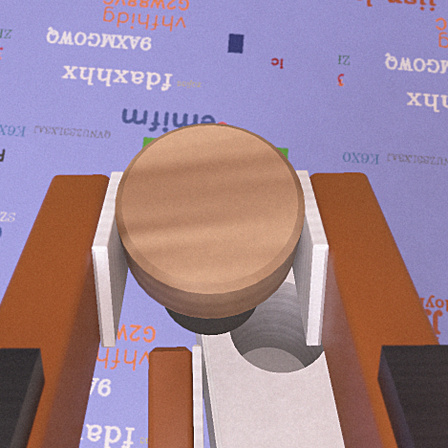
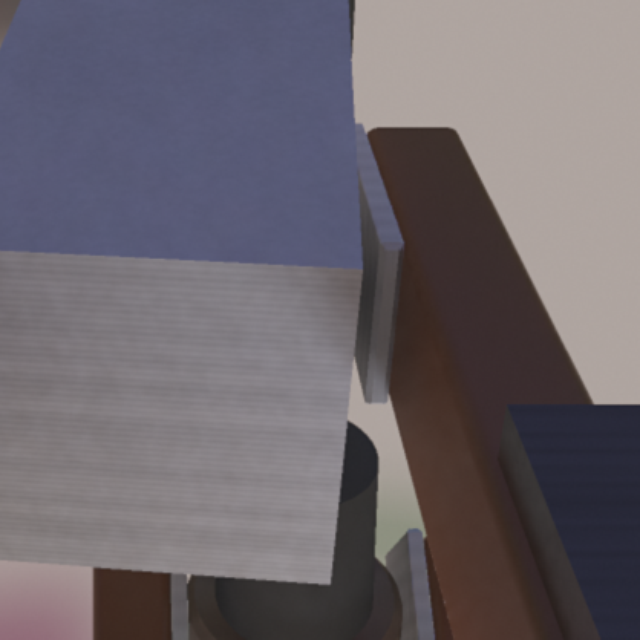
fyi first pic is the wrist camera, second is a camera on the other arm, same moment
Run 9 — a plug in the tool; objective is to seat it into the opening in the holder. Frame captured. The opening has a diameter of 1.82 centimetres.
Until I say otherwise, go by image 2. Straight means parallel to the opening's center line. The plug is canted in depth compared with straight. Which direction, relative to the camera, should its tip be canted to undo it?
Toward the camera
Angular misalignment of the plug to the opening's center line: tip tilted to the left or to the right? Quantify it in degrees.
left, 1°
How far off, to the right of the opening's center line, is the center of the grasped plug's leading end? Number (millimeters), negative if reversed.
12.3
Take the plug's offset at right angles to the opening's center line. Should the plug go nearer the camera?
Yes
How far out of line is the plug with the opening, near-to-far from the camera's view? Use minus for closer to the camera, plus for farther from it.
+1.5 mm
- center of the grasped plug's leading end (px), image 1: [210, 286]
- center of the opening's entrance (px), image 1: [279, 325]
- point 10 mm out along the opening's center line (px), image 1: [283, 299]
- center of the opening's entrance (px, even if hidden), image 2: [182, 358]
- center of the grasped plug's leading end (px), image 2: [300, 455]
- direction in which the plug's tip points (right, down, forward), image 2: [-0.02, -0.89, -0.46]
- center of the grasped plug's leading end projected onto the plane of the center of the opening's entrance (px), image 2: [307, 354]
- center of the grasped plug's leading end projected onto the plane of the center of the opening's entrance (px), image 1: [210, 324]
